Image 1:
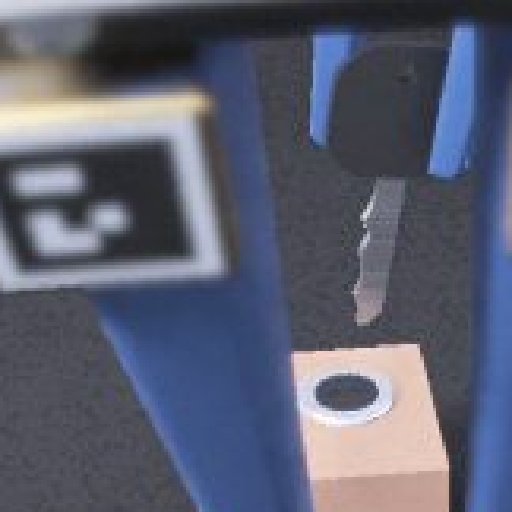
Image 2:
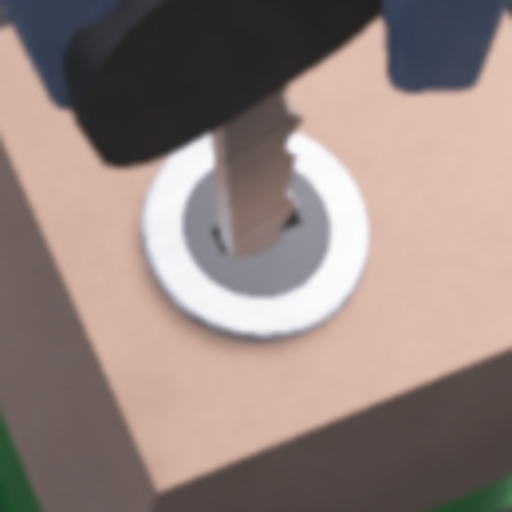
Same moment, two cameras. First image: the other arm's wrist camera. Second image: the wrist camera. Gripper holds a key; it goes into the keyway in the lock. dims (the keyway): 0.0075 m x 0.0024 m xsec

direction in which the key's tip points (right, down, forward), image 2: [0.05, 0.48, 0.88]
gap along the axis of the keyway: 13.0 mm
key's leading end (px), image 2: (265, 238)
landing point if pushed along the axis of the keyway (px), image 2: (243, 297)
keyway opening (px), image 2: (256, 226)
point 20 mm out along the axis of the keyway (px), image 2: (292, 128)
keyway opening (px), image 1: (346, 392)
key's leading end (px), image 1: (361, 321)
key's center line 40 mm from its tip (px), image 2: (253, 41)
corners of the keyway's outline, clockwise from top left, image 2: (210, 229), (290, 198), (303, 223), (222, 254)
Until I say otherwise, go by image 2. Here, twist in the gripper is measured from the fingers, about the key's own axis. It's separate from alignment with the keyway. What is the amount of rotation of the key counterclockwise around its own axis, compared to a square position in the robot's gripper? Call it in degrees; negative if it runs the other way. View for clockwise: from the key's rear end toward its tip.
31
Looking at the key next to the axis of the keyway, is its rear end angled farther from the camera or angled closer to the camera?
closer
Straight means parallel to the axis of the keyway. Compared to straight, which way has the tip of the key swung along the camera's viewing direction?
Away from the camera
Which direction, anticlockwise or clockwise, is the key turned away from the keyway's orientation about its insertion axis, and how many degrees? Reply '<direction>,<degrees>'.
anticlockwise,9
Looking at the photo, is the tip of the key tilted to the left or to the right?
To the right.
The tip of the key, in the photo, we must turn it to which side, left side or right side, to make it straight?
left
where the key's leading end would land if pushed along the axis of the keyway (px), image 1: (362, 376)
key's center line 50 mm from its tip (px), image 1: (403, 88)
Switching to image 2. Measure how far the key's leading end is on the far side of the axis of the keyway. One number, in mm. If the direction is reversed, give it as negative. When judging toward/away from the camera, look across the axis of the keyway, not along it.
-6.4
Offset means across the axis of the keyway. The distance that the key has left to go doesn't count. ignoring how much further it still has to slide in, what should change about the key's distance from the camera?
make it farther
